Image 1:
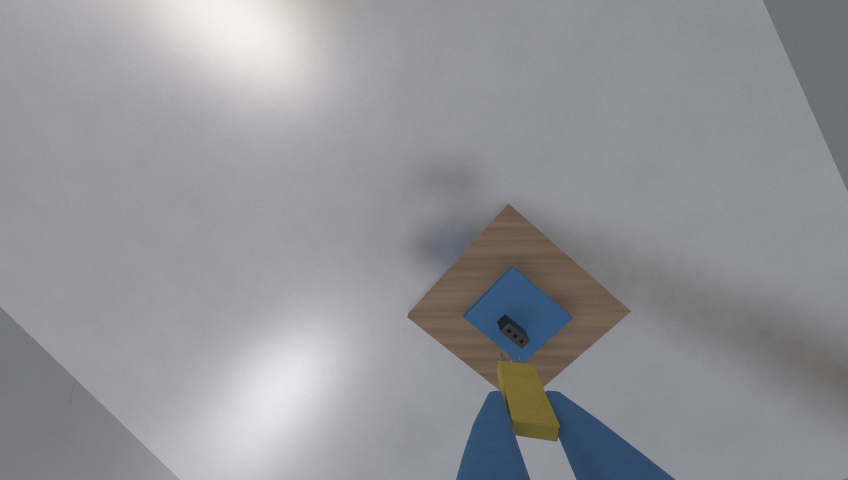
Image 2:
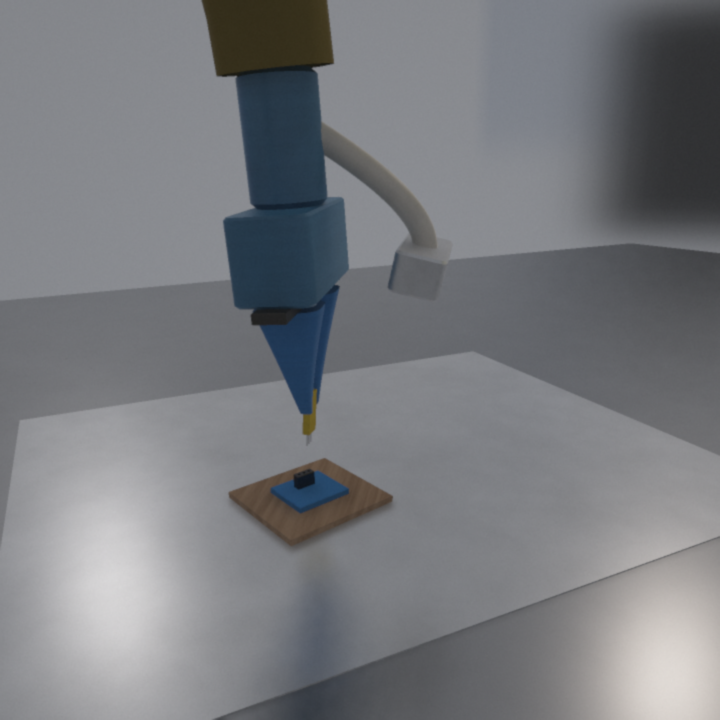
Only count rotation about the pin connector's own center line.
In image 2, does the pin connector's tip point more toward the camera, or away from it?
Away
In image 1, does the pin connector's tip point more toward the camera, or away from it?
Away
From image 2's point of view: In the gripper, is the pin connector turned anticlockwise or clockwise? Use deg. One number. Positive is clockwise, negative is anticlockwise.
5
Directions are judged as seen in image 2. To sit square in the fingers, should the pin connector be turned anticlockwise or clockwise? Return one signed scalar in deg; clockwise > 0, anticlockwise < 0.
-5
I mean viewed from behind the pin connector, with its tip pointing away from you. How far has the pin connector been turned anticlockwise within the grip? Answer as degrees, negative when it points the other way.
-5
